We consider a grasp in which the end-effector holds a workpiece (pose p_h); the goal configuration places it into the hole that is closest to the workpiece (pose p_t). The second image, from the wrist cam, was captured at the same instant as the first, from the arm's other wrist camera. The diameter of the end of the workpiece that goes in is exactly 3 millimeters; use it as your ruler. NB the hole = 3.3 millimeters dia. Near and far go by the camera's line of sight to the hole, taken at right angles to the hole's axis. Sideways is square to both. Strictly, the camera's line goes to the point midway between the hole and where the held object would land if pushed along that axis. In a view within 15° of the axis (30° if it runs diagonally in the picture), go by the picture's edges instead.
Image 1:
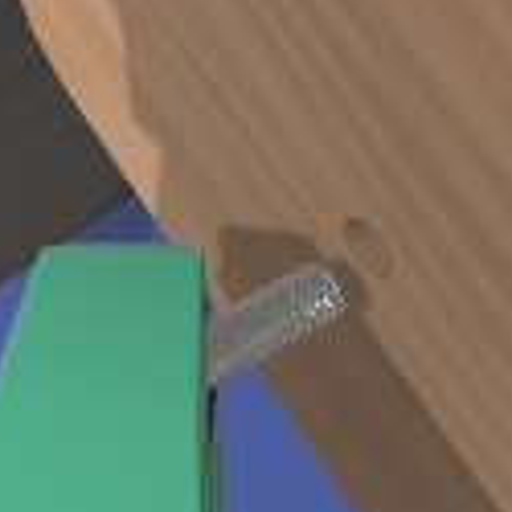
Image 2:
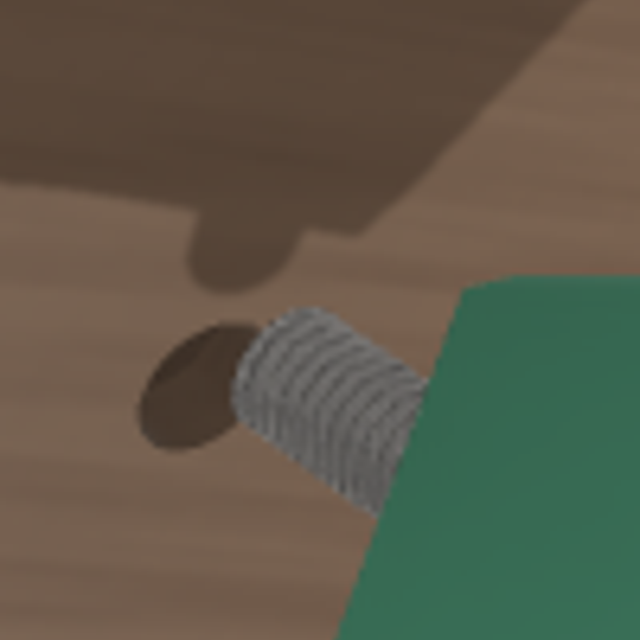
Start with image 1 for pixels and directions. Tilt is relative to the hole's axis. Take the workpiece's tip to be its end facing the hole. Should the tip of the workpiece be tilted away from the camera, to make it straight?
Yes
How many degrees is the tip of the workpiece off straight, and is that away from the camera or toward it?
6°, toward the camera
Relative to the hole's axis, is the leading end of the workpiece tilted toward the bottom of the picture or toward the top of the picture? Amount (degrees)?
Down, 7 degrees
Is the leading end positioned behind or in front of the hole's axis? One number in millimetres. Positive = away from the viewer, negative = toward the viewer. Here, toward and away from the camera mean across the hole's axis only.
1.9
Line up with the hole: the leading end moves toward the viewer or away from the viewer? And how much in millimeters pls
Toward, 1.9 mm
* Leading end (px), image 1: [327, 287]
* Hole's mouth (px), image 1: [368, 247]
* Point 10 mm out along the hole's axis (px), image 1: [217, 362]
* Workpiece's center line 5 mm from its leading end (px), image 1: [240, 336]
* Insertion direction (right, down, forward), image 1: [0.66, -0.45, 0.60]
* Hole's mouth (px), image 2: [206, 386]
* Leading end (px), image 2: [283, 365]
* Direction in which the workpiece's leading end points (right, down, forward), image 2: [-0.76, -0.41, 0.50]
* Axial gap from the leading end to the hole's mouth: 2.0 mm
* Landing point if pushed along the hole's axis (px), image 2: [232, 309]
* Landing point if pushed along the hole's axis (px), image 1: [356, 265]
